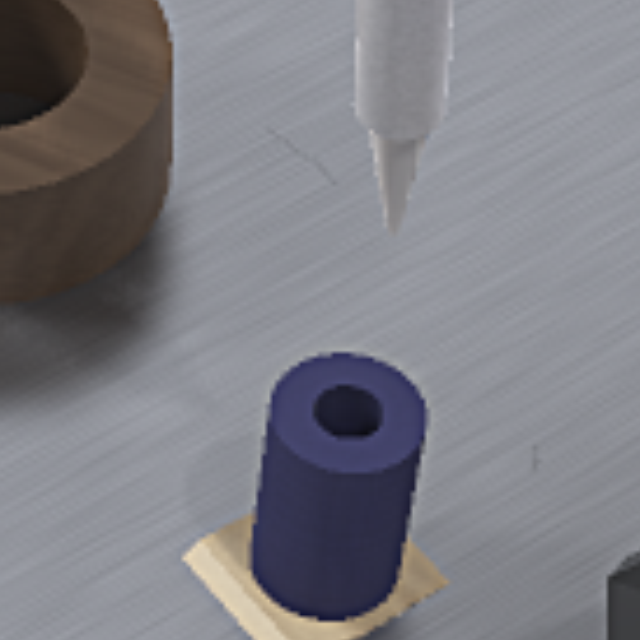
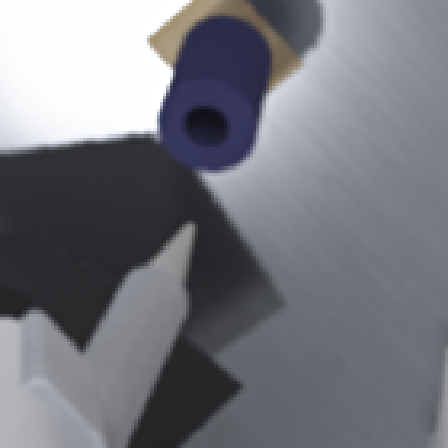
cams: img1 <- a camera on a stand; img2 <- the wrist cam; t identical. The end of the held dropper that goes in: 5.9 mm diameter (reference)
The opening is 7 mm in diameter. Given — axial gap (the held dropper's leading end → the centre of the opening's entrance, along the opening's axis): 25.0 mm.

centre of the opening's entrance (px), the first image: [348, 412]
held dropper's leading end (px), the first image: [393, 230]
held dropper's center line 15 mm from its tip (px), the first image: [398, 126]
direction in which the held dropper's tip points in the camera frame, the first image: [0.00, 0.60, 0.80]
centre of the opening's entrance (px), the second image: [206, 126]
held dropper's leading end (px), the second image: [190, 227]
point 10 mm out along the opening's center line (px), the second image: [196, 159]
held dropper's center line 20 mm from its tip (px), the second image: [150, 307]
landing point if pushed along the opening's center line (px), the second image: [215, 135]
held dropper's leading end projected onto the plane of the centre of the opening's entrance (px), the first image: [364, 404]
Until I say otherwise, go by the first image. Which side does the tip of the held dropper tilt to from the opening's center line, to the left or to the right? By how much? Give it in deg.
3.9 degrees right
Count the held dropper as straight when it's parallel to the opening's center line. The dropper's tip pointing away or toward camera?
away
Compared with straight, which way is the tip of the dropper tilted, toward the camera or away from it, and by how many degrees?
Away from the camera, 5.3°
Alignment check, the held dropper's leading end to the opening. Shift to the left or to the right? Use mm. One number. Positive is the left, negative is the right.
1.4
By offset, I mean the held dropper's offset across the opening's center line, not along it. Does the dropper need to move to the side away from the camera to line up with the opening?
No
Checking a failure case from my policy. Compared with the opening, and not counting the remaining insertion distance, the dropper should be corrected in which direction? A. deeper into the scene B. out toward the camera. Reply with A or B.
B
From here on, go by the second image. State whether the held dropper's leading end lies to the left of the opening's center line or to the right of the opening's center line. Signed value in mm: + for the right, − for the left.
1.7
